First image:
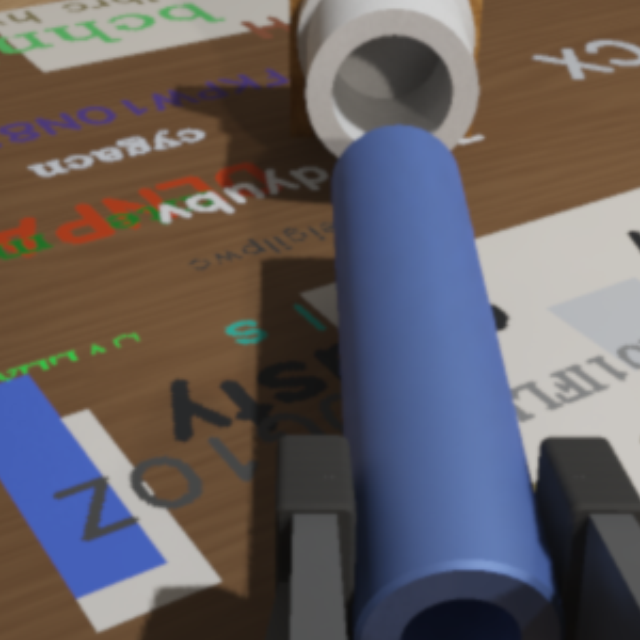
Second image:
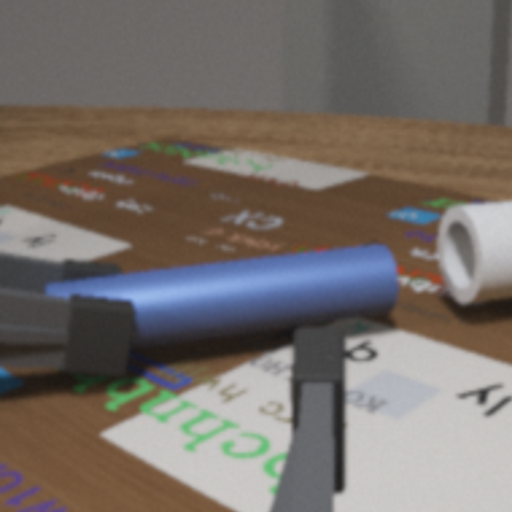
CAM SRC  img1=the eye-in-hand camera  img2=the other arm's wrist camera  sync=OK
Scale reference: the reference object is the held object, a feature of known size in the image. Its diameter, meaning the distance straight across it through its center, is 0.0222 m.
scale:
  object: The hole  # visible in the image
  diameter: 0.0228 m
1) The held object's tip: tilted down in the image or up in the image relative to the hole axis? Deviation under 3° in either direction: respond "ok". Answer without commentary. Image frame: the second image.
ok
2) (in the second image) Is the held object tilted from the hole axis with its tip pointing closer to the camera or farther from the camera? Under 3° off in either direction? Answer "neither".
neither
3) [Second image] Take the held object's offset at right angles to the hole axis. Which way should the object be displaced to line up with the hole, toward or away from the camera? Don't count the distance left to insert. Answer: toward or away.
toward
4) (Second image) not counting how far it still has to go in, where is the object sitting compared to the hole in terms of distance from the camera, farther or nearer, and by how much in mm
farther, 2.6 mm
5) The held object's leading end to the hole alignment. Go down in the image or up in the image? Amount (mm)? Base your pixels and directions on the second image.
5.1 mm up
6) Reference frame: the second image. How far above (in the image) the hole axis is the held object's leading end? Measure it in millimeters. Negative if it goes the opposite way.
-5.1
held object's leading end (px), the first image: (395, 185)
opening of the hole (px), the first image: (392, 94)
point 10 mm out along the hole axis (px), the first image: (395, 116)
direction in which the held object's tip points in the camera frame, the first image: [-0.03, -0.61, 0.80]
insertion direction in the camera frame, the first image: [-0.01, -0.60, 0.80]
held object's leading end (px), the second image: (384, 278)
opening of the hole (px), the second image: (459, 254)
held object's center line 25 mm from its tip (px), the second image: (311, 288)
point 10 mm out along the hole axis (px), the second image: (432, 257)
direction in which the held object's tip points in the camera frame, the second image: [0.93, -0.13, 0.35]
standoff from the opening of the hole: 26.6 mm
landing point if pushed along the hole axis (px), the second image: (457, 270)
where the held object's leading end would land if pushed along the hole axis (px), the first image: (388, 123)
